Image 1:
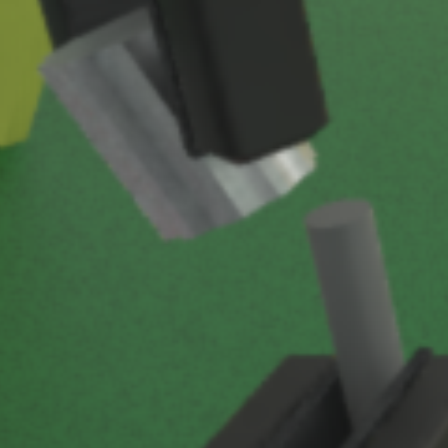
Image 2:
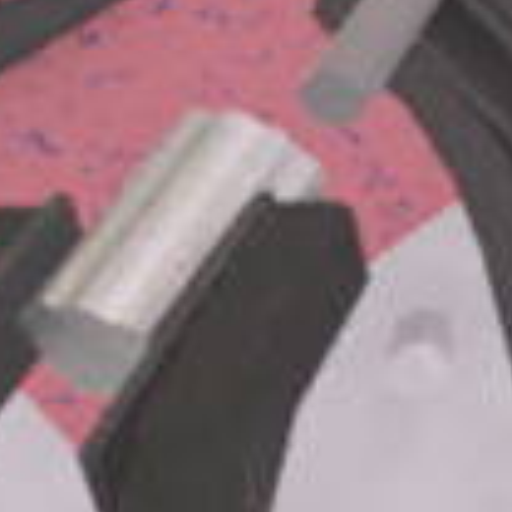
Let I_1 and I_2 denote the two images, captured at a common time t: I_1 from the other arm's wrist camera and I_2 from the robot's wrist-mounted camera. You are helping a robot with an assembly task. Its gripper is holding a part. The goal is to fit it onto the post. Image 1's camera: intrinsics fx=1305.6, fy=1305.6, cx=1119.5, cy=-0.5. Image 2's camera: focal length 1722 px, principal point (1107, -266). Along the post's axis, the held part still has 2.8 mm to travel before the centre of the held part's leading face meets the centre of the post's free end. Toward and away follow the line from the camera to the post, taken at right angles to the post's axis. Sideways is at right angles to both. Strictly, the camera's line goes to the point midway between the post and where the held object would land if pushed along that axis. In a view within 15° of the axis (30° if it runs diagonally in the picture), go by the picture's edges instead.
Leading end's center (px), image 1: (241, 195)
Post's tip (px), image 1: (338, 213)
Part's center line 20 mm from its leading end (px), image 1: (137, 45)
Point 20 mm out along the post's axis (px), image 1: (302, 52)
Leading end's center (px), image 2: (251, 164)
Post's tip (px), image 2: (332, 99)
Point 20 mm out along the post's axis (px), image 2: (241, 232)
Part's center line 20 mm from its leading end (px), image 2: (121, 337)
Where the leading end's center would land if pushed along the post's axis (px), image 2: (263, 147)
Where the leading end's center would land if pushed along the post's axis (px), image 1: (247, 216)
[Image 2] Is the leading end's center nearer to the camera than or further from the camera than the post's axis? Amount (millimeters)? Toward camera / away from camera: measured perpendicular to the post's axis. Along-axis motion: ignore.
Further, 9.6 mm
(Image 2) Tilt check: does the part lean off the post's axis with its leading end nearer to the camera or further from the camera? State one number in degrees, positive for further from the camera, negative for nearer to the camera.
-18
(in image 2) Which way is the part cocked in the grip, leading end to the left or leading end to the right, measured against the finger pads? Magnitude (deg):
Right, 12 deg
